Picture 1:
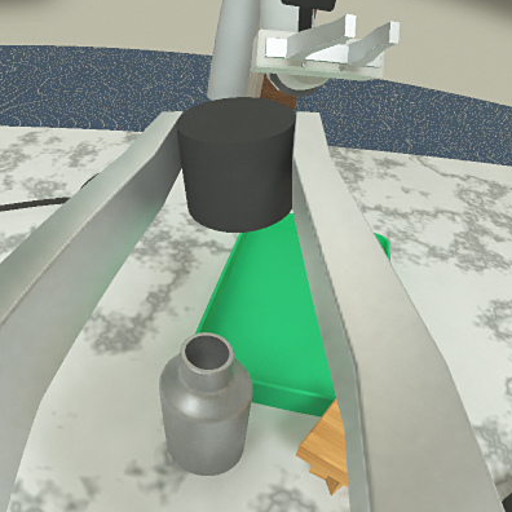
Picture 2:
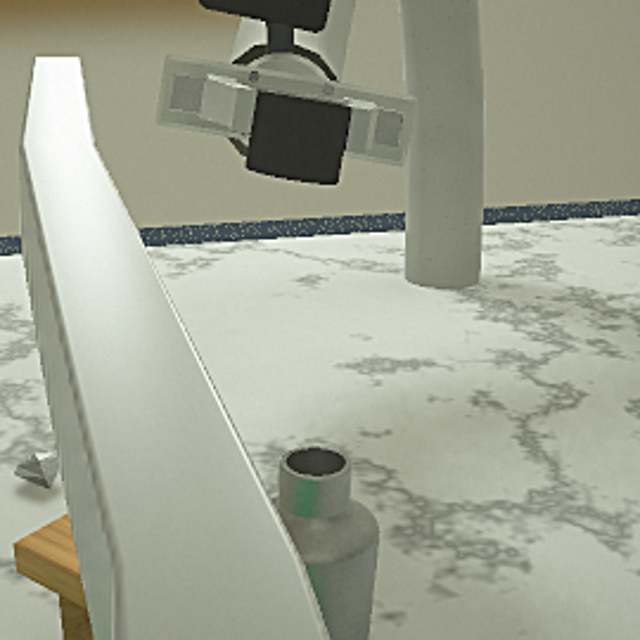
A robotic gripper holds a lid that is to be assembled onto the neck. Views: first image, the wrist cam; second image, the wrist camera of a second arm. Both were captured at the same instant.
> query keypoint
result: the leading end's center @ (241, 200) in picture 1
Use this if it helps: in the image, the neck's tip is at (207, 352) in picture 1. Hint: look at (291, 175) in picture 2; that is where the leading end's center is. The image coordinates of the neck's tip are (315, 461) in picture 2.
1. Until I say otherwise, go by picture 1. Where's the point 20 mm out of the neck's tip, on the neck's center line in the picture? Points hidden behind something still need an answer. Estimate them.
(208, 322)
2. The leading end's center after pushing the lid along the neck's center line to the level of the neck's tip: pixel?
(221, 388)
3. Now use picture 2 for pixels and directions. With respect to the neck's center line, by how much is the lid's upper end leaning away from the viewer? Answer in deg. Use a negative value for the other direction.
4
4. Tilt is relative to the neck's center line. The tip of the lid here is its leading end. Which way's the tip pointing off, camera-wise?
Toward the camera.
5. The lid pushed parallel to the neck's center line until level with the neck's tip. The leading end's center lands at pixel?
(288, 437)
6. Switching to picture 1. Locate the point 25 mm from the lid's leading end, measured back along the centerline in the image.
(235, 118)
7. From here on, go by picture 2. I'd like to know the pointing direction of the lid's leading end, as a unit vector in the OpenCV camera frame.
[-0.15, 0.97, 0.19]
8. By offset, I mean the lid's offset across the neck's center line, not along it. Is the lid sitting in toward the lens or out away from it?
out
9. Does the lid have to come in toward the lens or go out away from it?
in
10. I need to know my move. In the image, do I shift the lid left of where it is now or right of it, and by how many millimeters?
Right of it, 9.7 mm
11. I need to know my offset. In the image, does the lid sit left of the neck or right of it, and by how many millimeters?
Left of it, 9.7 mm
